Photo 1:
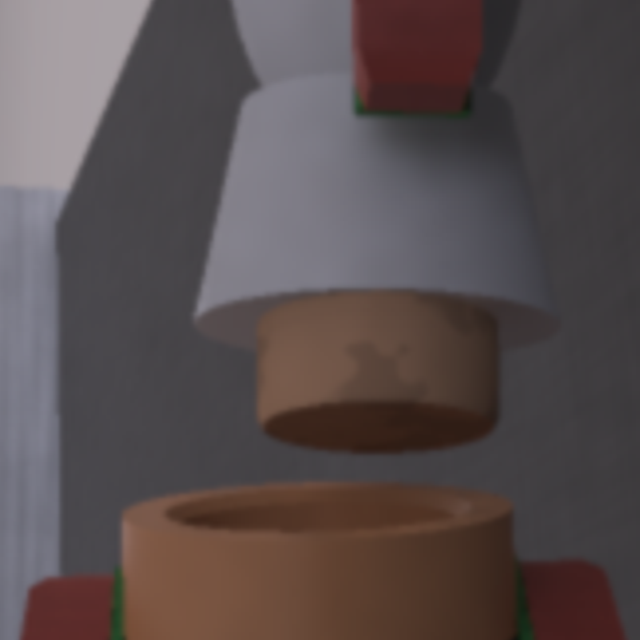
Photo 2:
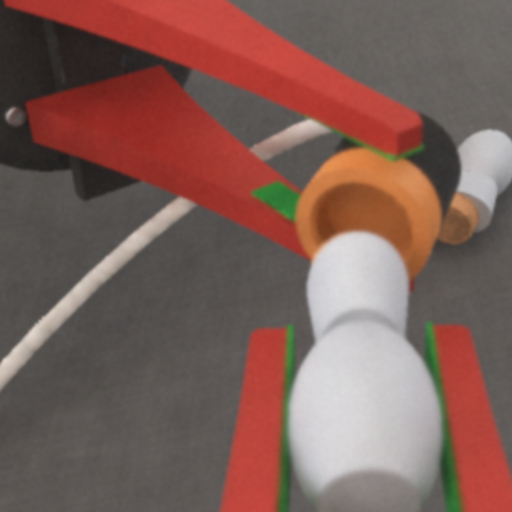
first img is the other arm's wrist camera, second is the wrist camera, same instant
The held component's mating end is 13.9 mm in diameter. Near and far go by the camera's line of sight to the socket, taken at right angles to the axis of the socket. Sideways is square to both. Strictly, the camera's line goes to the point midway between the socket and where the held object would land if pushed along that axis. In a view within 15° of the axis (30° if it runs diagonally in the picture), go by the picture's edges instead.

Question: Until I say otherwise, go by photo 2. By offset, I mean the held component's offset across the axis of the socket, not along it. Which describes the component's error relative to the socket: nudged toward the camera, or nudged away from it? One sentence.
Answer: It's nudged away from the camera.

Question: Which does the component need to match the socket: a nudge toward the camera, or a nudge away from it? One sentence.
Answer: It needs a nudge toward the camera.

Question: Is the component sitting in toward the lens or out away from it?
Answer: out

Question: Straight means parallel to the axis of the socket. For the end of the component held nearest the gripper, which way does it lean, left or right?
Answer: right

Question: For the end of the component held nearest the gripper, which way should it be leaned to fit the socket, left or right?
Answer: left

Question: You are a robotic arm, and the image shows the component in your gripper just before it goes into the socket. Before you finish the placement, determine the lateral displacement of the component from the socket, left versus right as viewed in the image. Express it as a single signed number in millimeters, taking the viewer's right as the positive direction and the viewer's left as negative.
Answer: +2 mm
